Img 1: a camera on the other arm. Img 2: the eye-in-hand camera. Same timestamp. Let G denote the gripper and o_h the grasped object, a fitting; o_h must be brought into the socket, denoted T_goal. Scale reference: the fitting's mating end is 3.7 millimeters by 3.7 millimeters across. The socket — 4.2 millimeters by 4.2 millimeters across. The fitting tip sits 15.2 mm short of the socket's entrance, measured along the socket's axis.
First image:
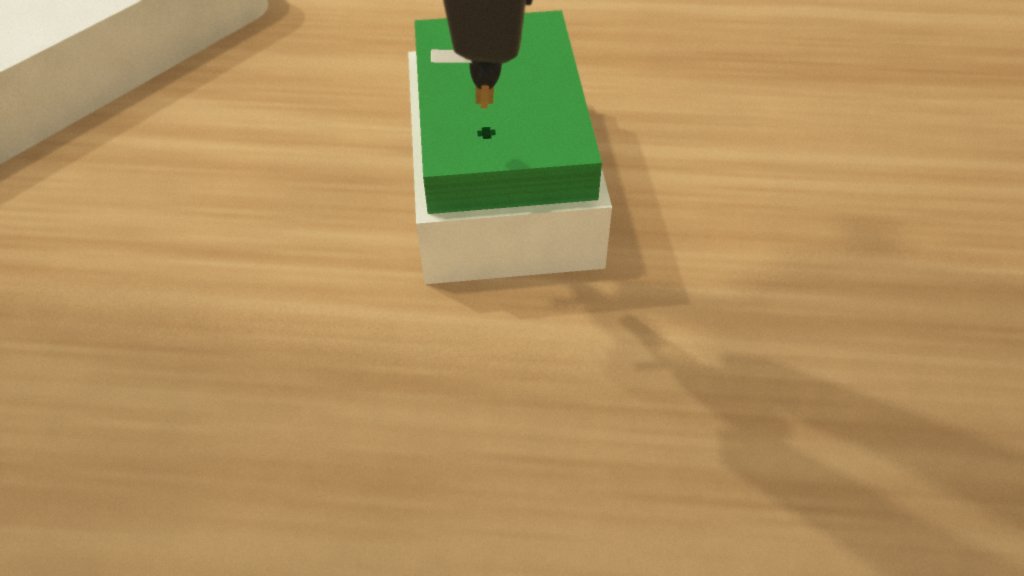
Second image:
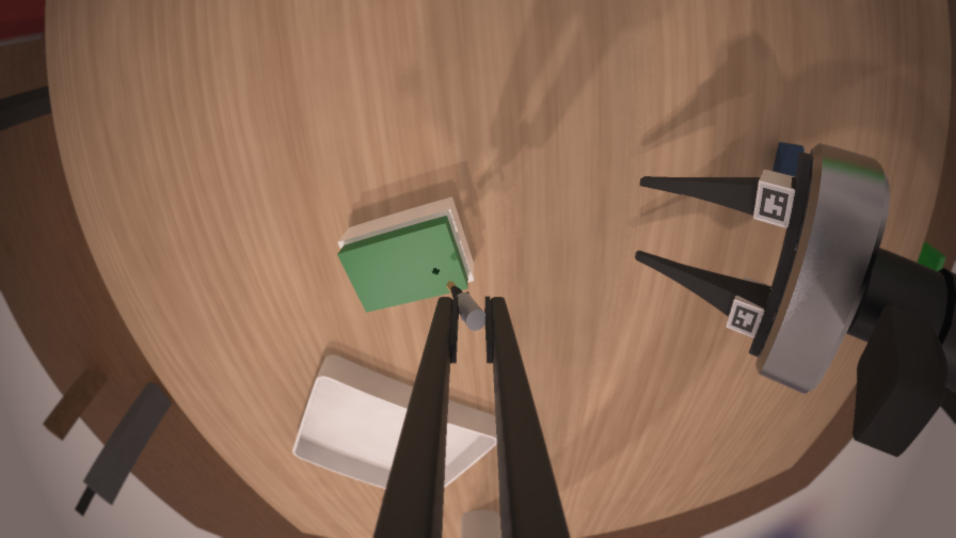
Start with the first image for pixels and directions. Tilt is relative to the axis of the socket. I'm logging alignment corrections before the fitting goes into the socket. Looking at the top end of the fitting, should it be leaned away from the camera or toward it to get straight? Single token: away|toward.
away
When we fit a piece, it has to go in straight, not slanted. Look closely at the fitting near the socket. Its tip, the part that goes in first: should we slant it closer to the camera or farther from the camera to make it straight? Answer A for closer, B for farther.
A
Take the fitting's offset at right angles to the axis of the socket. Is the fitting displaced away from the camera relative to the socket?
No
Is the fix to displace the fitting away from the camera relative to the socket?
Yes
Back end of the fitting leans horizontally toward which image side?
Right
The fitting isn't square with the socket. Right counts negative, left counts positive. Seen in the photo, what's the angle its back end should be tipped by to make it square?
3°
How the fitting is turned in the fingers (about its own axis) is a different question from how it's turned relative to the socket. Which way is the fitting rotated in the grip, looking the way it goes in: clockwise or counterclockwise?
counterclockwise
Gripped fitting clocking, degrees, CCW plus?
+13°
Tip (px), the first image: [484, 100]
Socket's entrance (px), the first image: [486, 132]
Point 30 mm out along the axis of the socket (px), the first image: [481, 14]
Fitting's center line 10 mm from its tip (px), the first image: [485, 73]
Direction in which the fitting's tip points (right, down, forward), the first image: [-0.05, 0.33, 0.94]
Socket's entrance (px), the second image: [435, 271]
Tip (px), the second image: [449, 284]
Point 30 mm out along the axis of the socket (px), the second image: [430, 304]
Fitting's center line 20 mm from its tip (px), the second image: [463, 302]
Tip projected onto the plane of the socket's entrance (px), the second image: [451, 268]
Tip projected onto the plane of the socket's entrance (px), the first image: [486, 157]
